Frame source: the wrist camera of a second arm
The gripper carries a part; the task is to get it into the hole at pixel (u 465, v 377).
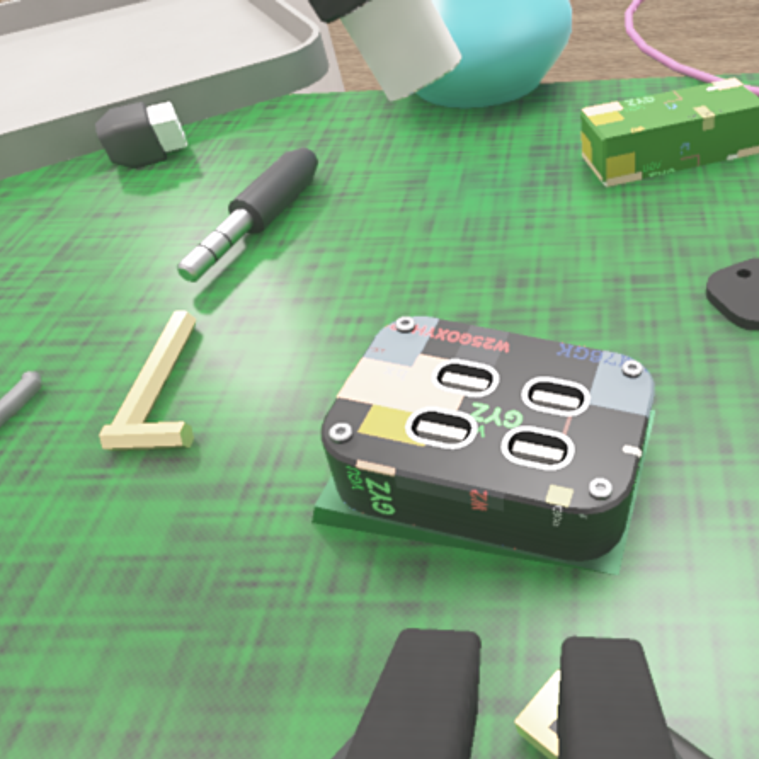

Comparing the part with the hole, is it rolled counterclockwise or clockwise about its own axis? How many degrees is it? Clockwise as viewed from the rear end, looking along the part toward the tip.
counterclockwise, 18 deg

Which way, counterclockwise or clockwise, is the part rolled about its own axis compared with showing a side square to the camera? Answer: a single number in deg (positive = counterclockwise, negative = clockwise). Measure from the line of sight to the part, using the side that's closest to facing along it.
-13

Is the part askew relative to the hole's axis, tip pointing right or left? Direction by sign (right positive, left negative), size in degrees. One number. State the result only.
27

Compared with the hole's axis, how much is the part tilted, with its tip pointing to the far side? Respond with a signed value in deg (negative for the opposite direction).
-10

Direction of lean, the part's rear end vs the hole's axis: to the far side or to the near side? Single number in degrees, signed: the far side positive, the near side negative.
10

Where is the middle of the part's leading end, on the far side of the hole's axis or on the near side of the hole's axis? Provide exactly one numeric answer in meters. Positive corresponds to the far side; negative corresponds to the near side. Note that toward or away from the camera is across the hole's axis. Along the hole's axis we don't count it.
-0.006

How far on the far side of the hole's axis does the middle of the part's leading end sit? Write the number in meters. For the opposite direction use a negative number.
-0.006
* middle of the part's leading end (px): (425, 79)
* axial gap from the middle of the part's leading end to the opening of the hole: 0.060 m
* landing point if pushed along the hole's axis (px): (456, 399)
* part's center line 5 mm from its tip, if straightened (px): (422, 38)
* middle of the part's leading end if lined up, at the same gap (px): (440, 60)
